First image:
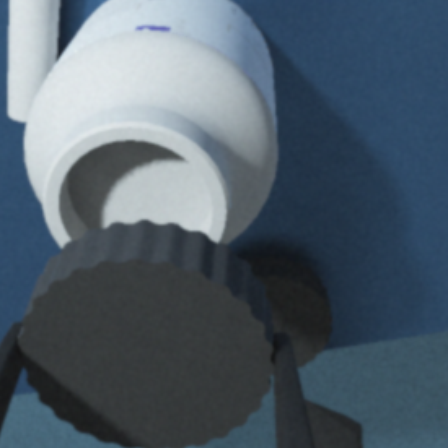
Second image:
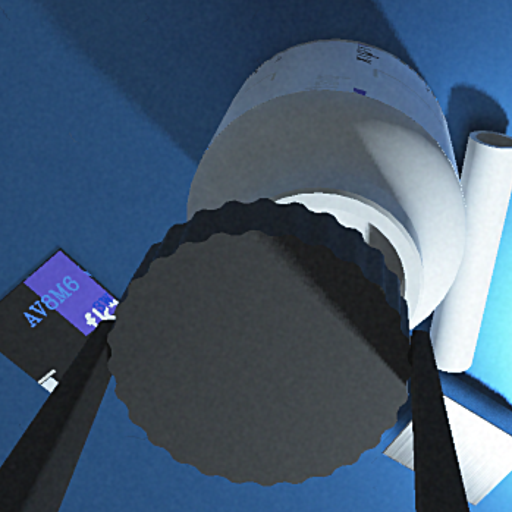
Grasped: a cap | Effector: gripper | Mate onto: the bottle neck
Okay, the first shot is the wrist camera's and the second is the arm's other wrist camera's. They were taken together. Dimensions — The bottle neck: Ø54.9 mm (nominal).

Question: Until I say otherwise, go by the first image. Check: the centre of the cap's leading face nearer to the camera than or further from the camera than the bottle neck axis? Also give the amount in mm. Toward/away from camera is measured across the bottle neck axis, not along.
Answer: 7.6 mm further
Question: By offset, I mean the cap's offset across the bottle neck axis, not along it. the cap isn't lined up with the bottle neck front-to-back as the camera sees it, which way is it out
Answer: back, away from the camera
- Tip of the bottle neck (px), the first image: [134, 210]
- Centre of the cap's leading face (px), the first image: [151, 323]
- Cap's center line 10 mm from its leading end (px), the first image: [147, 349]
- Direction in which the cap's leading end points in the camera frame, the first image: [-0.02, -0.61, 0.79]
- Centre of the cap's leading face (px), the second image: [270, 328]
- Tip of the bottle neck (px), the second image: [320, 286]
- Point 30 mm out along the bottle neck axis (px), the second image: [313, 345]
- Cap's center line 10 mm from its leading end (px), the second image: [264, 353]
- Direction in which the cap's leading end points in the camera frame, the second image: [-0.03, -0.47, 0.88]
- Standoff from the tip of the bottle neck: 39.1 mm
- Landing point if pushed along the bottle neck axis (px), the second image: [286, 252]
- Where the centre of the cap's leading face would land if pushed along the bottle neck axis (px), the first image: [165, 239]
